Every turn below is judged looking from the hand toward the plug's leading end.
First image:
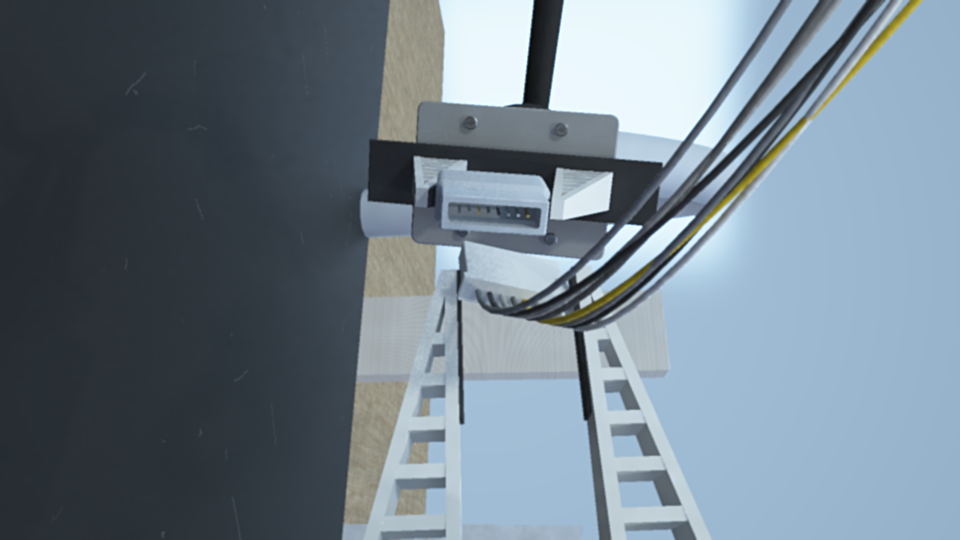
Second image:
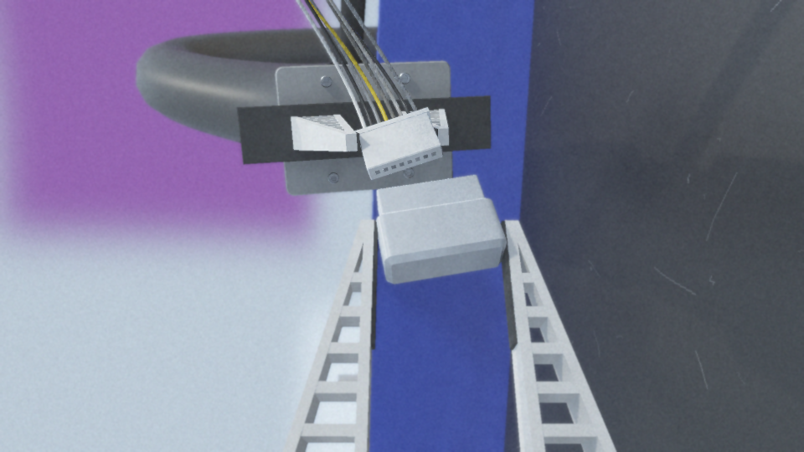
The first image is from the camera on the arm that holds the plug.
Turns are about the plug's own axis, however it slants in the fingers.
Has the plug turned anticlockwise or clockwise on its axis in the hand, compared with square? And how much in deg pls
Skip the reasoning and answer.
Clockwise, 16°

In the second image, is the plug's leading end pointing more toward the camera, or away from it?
Toward

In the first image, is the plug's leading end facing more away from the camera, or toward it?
Away

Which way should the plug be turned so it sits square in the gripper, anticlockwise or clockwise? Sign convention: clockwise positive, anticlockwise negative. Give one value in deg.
-16
